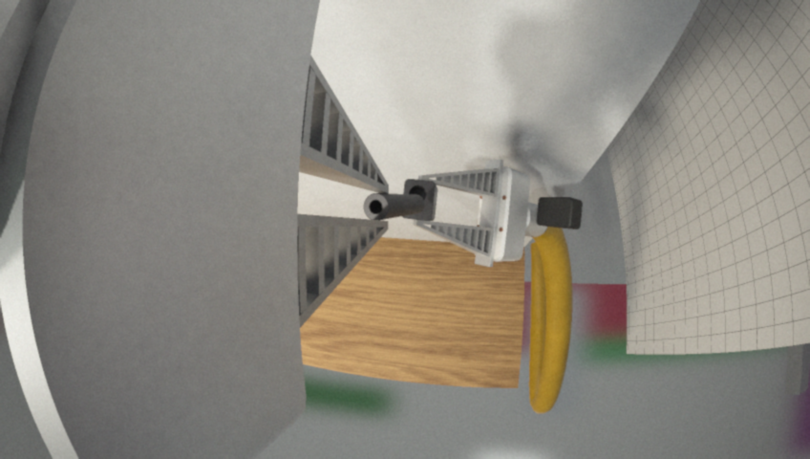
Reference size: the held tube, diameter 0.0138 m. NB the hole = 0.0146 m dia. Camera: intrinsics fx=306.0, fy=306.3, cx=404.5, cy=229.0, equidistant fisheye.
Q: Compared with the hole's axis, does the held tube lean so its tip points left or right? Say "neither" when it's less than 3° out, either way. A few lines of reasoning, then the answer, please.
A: Tip at (415,204)
50 mm back along its center line: (392,205)
If it were straight, that would be at (404,198)
The difference has a component of 12.4 px left
At about 1.74 px/mm, that's 12.4 / 1.74 = 7.1 mm
Its rear end leans asin(7.1 / 50) = 8° that way, so its tip points right
Final answer: Right

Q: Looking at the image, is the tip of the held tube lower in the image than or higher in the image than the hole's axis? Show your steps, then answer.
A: Tip at (415,204), hole at (417,194)
Gap along the axis ≈ 27.6 mm
Pushed straight in, it lands at (419,206)
Its miss has a component of 12.2 px toward the bottom of the picture
Scale that way ≈ 1.23 px/mm
Offset = 12.2 / 1.23 = 9.9 mm
Final answer: Lower

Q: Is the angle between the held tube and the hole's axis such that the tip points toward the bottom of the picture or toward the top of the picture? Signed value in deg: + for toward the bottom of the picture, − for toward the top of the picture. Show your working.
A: Tip at (415,204)
50 mm back along its center line: (392,205)
If it were straight, that would be at (404,198)
The difference has a component of 6.6 px toward the bottom of the picture
At about 1.77 px/mm, that's 6.6 / 1.77 = 3.7 mm
Its rear end leans asin(3.7 / 50) = 4° that way, so its tip points toward the top of the picture
Final answer: -4
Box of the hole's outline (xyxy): [408, 185, 426, 203]
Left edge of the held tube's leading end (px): (406,204)
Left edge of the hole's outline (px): (408,194)
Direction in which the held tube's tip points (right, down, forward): [0.30, -0.10, 0.95]
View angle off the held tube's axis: 15°
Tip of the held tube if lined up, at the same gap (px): (412,190)
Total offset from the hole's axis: 10.1 mm
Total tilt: 9°
